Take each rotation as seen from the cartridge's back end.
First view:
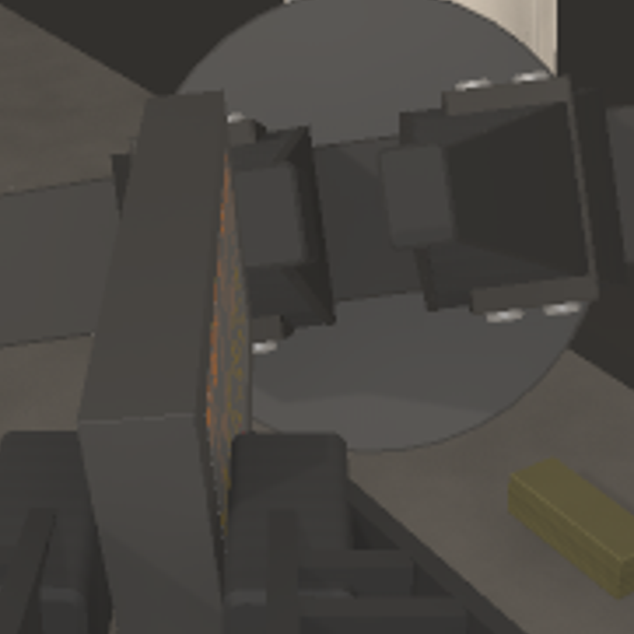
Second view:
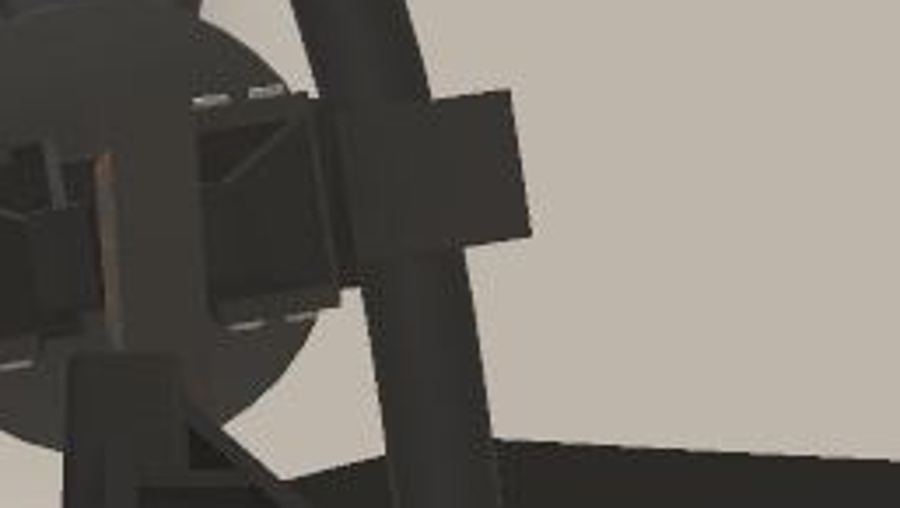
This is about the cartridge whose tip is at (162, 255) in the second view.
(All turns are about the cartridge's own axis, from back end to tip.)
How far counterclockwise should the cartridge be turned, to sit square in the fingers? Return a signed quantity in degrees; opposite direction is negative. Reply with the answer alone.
-6

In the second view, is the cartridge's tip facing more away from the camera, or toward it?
toward

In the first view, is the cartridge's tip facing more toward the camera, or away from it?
away
